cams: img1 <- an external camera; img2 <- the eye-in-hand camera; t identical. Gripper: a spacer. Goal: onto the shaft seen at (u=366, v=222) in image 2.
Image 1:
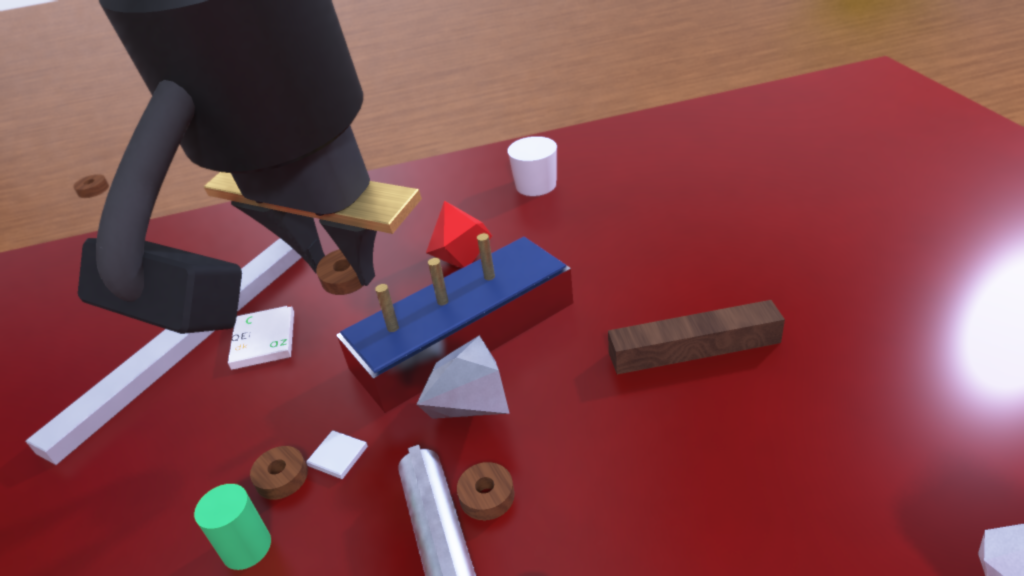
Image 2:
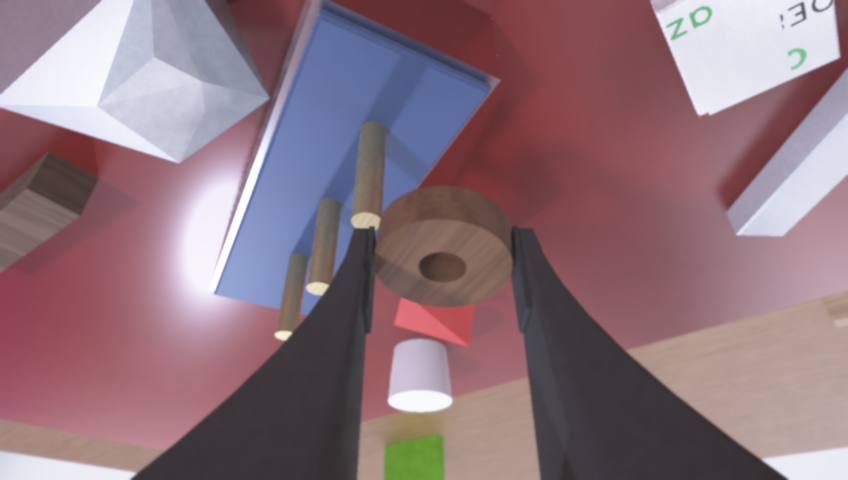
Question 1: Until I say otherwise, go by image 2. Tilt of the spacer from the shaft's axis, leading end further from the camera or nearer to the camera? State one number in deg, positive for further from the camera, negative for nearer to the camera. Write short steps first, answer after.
If it were straight, the spacer would be seen about 54° from end-on
It's seen about 47° from end-on
Its rear end leans 54 - 47 = 7° nearer to the camera, so its leading end points further from the camera
So: 7
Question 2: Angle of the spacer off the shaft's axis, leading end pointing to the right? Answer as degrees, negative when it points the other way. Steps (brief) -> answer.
Leading end at (443, 233)
10 mm back along its center line: (441, 275)
If it were straight, that would be at (445, 279)
The difference has a component of 4.0 px to the left
At about 5.69 px/mm, that's 4.0 / 5.69 = 0.7 mm
Its rear end leans asin(0.7 / 10) = 4° that way, so its leading end points to the right
So: 4
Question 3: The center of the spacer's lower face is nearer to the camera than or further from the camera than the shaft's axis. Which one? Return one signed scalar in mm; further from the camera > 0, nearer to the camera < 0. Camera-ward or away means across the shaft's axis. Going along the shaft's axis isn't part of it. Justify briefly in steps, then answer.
Image 2: leading end at (443, 233), shaft at (366, 222)
Image 1: leading end at (346, 277), shaft at (381, 287)
Let g be the gap along the axis, d the offset away from image 2's camera, and s the offset to the right in image 2
s ≈ 15.2 mm
In image 2 it looks 1.0 mm out along the axis: 0.8 g + 0.6 d - 0.06 s = 1.0
In image 1 it looks -15.1 mm across the axis (right is positive): 0.73 d - 0.69 s = -15.1
Solving: g = 7.1 mm, d = -6.3 mm
So: -6.3
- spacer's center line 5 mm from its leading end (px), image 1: (343, 270)
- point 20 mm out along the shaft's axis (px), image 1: (372, 255)
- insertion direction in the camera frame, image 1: [0.11, 0.78, 0.62]
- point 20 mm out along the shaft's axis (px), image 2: (359, 309)
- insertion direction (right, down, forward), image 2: [0.00, -0.81, 0.59]
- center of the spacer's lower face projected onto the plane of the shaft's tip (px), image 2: (442, 204)
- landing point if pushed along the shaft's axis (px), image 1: (349, 288)
